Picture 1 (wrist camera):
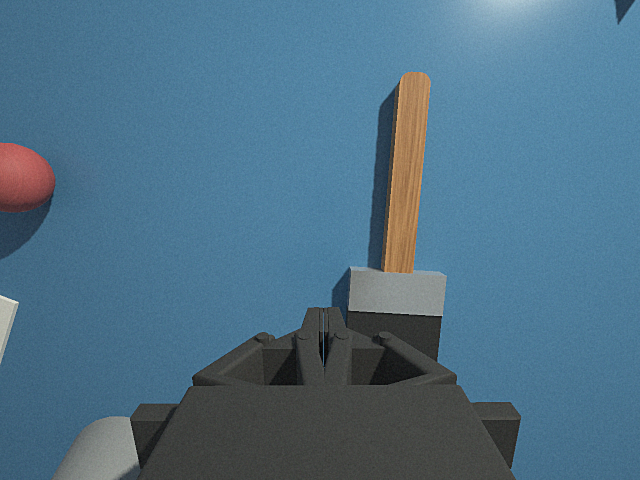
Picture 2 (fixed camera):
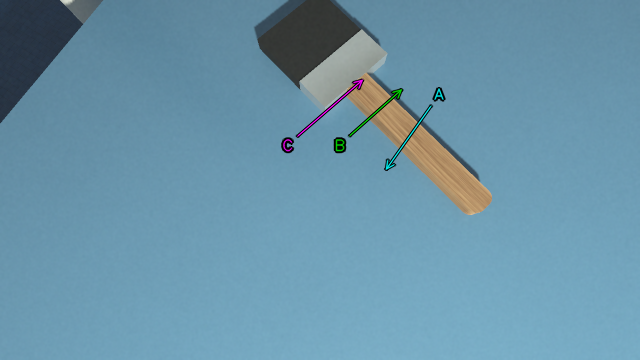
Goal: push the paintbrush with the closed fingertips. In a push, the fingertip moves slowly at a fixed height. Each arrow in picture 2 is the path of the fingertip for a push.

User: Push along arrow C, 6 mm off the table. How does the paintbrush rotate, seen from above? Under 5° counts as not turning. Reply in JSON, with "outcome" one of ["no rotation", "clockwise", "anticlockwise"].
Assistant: {"outcome": "no rotation"}
